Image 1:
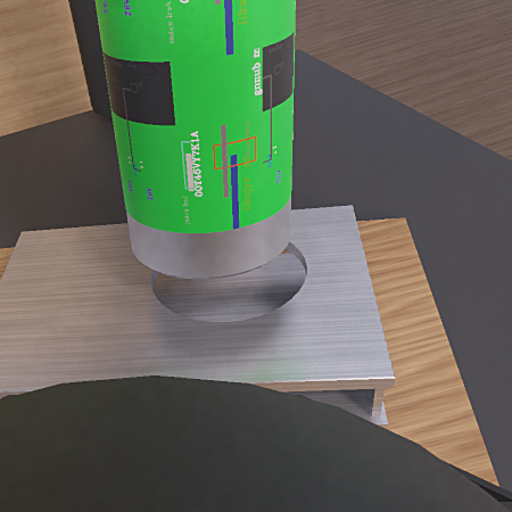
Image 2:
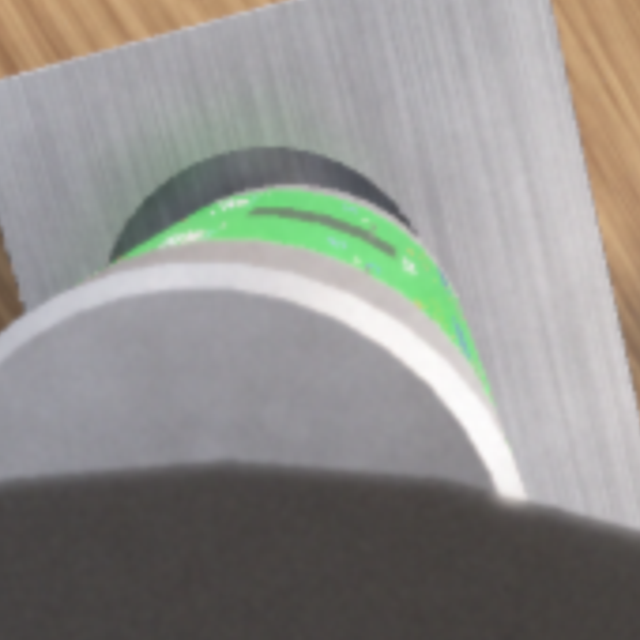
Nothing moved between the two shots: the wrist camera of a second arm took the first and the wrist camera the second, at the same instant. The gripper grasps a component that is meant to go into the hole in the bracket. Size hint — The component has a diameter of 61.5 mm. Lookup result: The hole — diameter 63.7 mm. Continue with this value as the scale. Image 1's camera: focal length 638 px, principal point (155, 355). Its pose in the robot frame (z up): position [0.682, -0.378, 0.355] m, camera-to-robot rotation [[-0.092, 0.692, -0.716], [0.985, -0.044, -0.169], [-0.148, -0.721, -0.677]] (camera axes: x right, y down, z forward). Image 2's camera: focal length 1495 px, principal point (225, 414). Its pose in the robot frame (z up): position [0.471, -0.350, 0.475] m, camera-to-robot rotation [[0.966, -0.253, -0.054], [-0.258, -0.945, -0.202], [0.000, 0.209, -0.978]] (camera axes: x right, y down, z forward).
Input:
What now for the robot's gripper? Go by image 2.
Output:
Tilt the component's back end 6° right, pivoting on its leading end. Move the component 3.8 mm left and 4.7 mm up in the image. Then push it straight in.
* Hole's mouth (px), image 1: (227, 271)
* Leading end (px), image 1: (210, 241)
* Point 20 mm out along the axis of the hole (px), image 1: (223, 229)
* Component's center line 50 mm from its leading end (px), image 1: (201, 110)
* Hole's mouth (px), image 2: (267, 319)
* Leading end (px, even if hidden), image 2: (291, 359)
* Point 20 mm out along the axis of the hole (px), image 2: (271, 336)
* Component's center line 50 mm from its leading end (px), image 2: (270, 419)
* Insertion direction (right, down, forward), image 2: [0.00, -0.21, 0.98]
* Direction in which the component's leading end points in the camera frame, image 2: [0.11, -0.21, 0.97]
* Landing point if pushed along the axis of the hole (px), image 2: (288, 344)
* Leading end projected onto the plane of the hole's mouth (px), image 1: (213, 275)
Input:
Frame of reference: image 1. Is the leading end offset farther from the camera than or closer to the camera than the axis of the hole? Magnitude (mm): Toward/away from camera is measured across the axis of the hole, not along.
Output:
Closer, 2.1 mm
